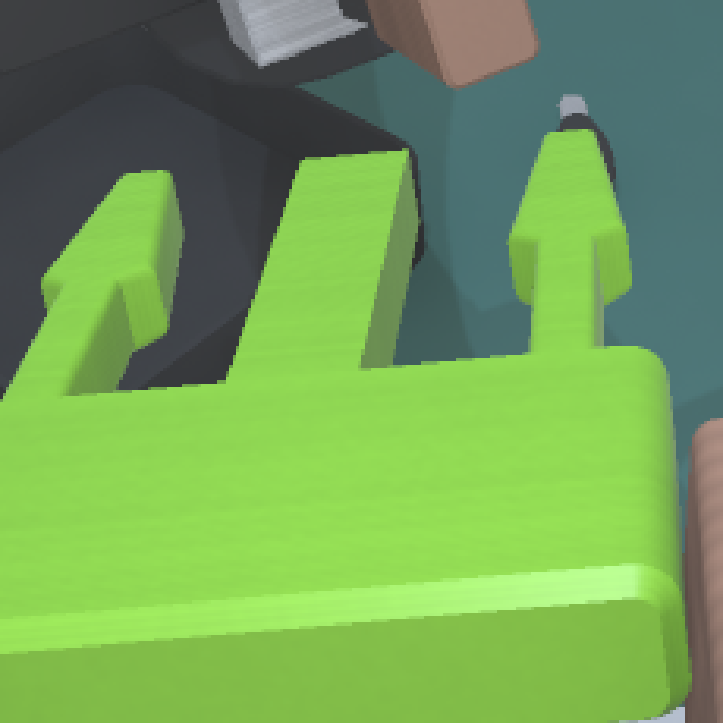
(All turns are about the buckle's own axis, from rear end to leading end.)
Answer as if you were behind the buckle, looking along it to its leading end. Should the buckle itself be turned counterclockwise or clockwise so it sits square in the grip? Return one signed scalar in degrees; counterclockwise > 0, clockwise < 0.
-7.8

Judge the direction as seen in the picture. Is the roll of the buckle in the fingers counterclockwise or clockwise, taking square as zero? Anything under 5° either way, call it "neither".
counterclockwise

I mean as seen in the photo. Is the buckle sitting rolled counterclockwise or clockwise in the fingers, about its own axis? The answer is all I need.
counterclockwise

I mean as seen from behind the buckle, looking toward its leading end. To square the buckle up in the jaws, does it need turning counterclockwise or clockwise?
clockwise
